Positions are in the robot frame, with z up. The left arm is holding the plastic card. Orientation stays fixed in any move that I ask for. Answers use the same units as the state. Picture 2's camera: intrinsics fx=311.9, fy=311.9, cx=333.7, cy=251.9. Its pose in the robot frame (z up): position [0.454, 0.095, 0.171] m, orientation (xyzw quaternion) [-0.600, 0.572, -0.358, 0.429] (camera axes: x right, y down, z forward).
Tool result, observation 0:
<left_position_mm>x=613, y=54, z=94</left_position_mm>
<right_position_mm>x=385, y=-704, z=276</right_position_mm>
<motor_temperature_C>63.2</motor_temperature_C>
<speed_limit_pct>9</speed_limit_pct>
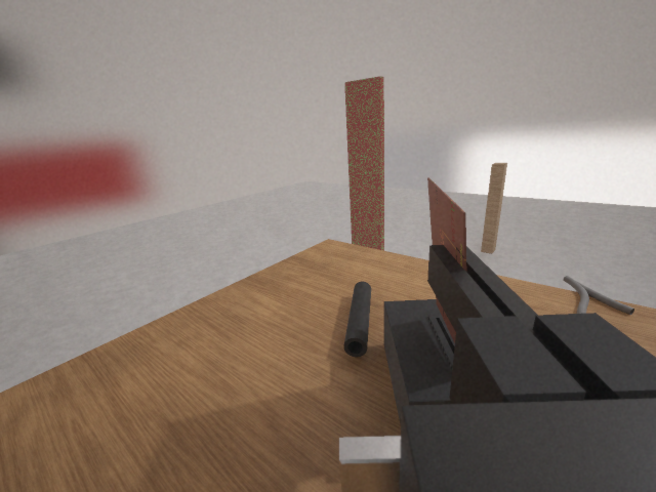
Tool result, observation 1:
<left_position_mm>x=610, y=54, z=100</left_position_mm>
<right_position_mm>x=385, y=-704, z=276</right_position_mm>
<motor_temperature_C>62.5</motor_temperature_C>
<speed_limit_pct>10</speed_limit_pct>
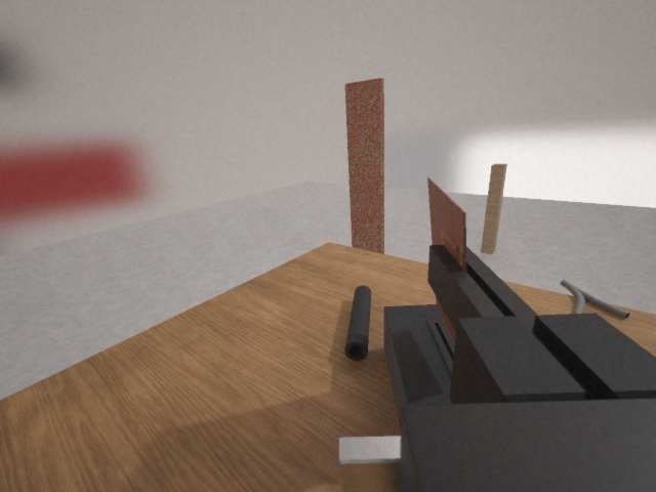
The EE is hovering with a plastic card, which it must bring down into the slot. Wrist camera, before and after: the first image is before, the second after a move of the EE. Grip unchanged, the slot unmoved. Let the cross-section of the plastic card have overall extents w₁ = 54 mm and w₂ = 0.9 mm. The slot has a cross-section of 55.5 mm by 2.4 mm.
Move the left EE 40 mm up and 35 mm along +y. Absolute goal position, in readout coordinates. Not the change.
x=610, y=89, z=140
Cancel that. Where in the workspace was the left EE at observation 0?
x=613, y=54, z=94
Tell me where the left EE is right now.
x=610, y=54, z=100
